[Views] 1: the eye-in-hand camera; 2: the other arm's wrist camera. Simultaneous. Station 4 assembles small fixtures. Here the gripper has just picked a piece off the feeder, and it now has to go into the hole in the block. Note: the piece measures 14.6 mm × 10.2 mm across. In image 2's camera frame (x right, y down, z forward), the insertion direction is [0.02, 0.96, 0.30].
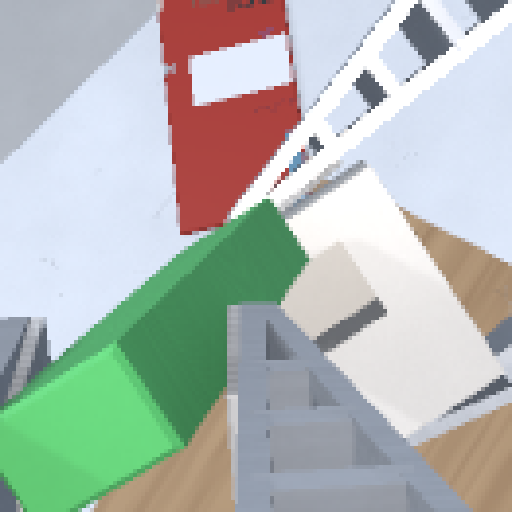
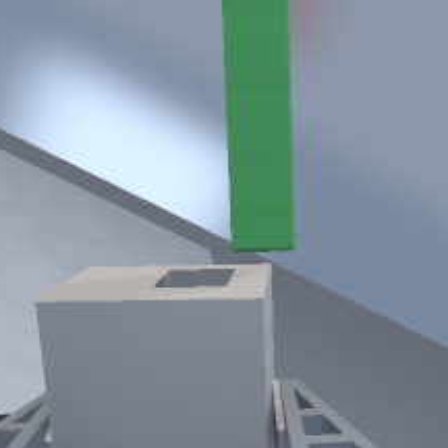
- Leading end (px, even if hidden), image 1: (246, 254)
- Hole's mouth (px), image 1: (314, 309)
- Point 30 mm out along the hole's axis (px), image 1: (315, 340)
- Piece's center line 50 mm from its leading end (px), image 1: (166, 341)
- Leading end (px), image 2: (265, 251)
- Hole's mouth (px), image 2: (196, 277)
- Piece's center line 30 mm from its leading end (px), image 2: (259, 72)
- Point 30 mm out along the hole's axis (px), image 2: (186, 93)
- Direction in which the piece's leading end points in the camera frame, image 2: [0.03, 0.99, 0.15]
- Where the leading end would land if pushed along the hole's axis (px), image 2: (265, 272)
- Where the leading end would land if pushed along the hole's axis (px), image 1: (247, 251)

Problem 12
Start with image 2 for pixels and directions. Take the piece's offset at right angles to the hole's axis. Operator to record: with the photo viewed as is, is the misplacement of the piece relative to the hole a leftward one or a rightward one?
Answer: Rightward

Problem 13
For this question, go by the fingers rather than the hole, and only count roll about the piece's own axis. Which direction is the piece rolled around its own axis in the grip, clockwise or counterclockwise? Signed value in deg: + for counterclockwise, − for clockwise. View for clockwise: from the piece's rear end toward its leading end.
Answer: 30

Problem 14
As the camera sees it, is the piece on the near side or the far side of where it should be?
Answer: the far side

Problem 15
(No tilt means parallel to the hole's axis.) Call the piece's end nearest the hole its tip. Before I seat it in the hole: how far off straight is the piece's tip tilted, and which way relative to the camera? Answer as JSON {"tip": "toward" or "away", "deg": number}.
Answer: {"tip": "toward", "deg": 9}

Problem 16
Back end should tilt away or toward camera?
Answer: toward

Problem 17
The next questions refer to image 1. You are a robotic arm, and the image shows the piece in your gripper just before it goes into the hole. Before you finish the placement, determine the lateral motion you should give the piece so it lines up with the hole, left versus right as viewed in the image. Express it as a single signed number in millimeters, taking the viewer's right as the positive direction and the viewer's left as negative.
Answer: +9 mm

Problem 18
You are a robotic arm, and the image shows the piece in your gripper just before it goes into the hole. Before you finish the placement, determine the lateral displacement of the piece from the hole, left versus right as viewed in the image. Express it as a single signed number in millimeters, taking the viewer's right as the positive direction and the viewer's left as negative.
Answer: -9 mm
